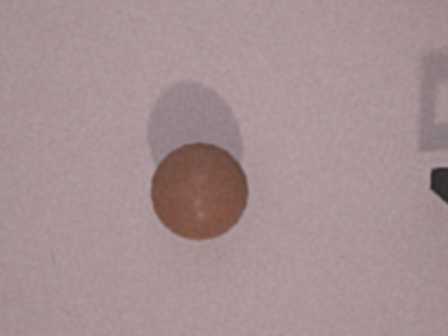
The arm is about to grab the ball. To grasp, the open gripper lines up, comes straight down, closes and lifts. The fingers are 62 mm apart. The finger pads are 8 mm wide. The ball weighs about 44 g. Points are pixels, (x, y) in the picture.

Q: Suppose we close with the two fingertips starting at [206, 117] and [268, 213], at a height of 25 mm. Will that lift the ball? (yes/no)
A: no
